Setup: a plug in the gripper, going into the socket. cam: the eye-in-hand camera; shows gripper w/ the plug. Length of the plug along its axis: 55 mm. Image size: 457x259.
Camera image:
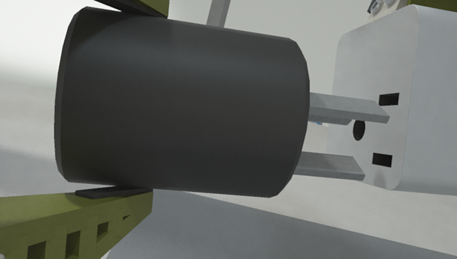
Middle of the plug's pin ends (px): [360, 128]
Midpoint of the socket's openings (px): [372, 129]
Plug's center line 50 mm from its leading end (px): [104, 98]
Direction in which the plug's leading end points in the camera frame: [0.98, 0.11, 0.19]
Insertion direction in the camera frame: [0.98, 0.11, 0.19]
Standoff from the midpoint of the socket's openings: 6.9 mm
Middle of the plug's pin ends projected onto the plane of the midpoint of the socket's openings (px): [390, 131]
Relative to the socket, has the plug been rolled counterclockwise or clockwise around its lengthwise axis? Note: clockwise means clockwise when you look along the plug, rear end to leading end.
Clockwise
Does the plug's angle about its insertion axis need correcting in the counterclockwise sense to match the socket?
Yes.
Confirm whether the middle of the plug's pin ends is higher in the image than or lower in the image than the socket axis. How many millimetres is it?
Lower, 0.1 mm
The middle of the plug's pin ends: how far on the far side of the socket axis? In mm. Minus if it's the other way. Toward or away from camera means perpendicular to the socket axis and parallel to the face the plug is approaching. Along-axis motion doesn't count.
-7.2
